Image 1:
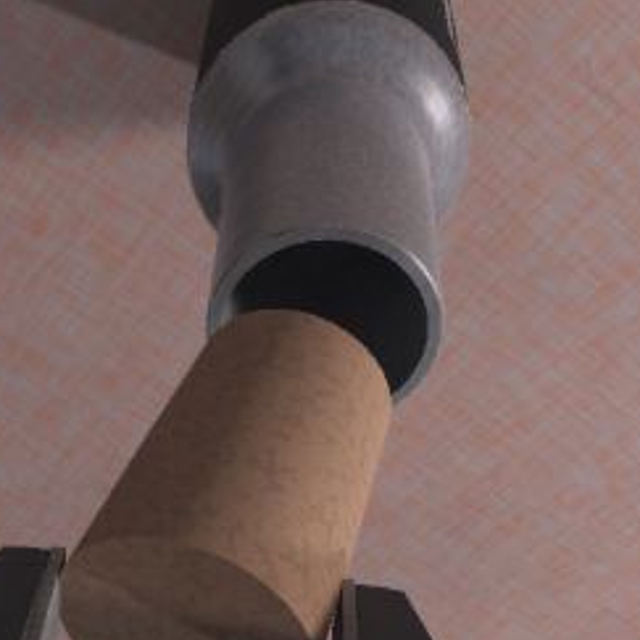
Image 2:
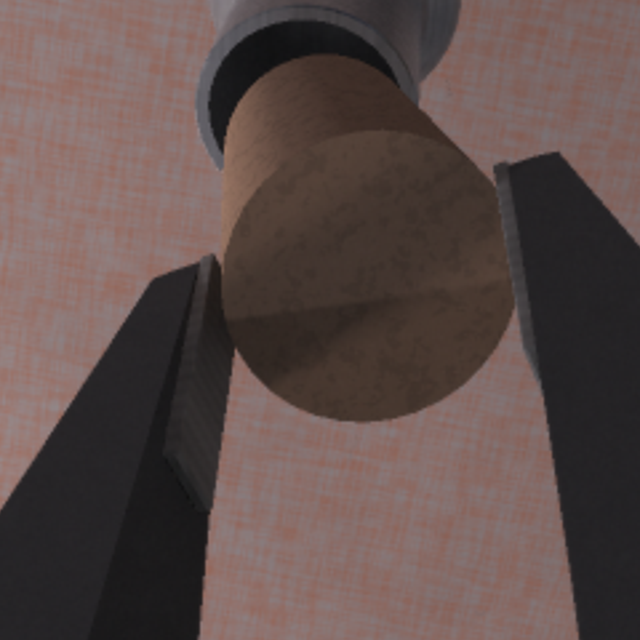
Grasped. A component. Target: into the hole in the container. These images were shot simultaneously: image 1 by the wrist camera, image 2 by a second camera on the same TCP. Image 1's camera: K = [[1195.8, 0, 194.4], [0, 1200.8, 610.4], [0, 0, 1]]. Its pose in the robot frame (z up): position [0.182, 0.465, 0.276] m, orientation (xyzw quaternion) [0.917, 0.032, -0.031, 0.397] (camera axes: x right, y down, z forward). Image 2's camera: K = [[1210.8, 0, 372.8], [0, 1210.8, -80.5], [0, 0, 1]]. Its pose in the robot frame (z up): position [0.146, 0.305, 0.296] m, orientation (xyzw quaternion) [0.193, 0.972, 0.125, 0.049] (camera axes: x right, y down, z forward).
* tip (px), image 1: (292, 395)
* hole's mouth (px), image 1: (323, 333)
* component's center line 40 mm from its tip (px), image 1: (194, 610)
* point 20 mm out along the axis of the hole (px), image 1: (322, 420)
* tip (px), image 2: (322, 150)
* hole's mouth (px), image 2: (305, 112)
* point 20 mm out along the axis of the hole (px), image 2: (290, 173)
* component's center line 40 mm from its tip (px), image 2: (367, 262)
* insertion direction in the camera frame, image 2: [0.05, -0.26, 0.96]
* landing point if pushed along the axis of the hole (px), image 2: (331, 104)
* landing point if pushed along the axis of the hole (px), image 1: (295, 330)
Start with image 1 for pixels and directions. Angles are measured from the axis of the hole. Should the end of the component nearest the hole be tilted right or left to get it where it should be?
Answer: left
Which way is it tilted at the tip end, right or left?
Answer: right
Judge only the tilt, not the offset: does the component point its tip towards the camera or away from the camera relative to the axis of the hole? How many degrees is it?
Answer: towards, 2 degrees
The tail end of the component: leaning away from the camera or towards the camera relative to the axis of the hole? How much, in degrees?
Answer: away, 2 degrees
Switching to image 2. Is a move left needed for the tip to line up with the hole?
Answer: yes
